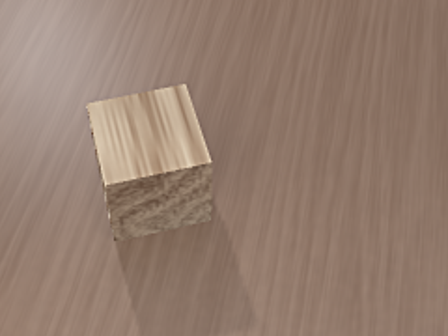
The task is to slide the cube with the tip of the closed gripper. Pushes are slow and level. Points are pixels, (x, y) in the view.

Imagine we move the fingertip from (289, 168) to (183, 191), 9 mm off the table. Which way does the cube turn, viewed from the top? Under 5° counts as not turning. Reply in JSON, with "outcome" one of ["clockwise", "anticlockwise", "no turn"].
{"outcome": "clockwise"}
